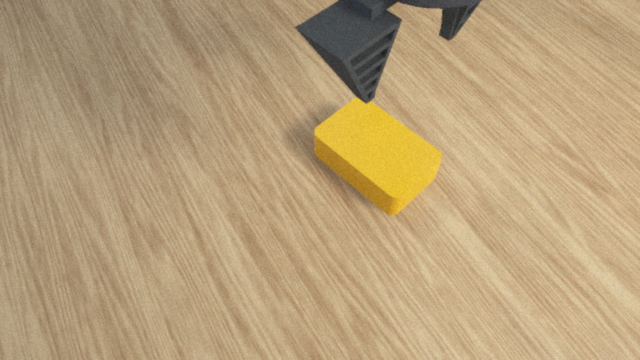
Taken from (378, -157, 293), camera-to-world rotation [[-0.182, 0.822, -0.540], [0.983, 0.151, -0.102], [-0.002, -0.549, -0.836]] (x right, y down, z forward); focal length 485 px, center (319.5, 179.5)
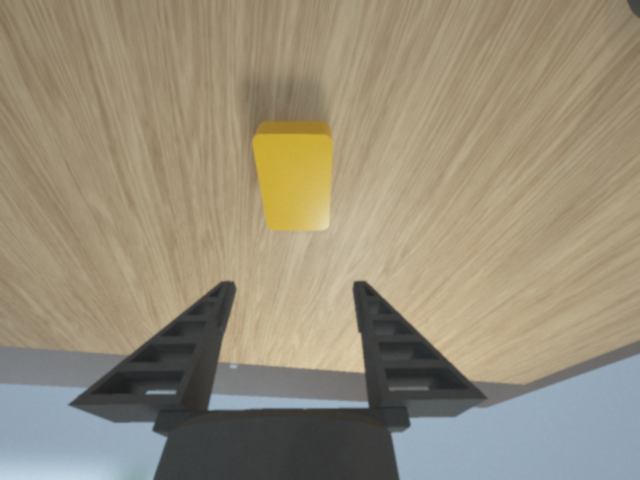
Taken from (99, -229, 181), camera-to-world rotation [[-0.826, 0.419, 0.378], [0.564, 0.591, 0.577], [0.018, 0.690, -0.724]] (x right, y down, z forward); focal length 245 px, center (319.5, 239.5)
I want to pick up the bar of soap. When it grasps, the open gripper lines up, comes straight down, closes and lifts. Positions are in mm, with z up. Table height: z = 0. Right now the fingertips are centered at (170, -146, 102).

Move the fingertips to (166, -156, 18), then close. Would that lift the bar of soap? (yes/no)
yes

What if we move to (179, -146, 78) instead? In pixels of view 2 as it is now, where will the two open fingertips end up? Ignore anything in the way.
(234, 258) and (336, 258)

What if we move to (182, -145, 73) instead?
(235, 255) and (333, 255)

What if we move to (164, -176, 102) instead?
(195, 249) and (332, 249)

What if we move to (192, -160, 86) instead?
(198, 264) and (306, 264)
